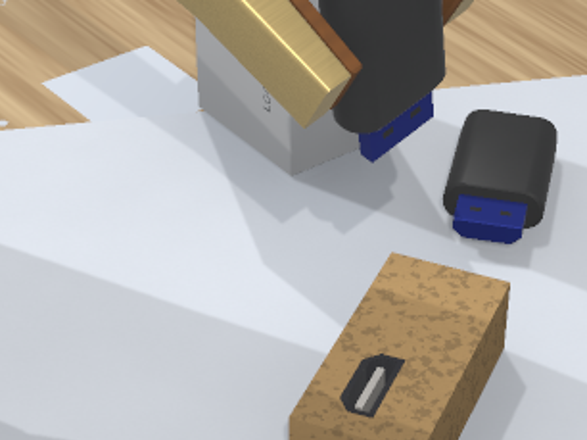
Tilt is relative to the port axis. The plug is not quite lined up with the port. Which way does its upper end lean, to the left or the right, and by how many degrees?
To the left, 6°

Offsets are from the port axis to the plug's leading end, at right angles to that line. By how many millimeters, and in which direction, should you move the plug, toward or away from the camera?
15.6 mm toward the camera

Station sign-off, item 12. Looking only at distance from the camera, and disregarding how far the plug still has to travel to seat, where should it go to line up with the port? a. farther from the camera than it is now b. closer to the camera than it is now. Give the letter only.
b

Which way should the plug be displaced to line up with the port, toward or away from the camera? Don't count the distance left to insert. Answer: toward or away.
toward

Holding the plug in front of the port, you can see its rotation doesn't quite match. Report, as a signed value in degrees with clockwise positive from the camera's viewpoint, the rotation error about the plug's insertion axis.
+26 degrees

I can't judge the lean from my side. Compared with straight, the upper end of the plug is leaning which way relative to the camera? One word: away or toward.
toward

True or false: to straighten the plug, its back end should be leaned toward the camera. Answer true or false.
false

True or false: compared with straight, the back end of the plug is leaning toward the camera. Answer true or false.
true

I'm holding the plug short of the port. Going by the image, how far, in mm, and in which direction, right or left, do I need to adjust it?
2.2 mm, left
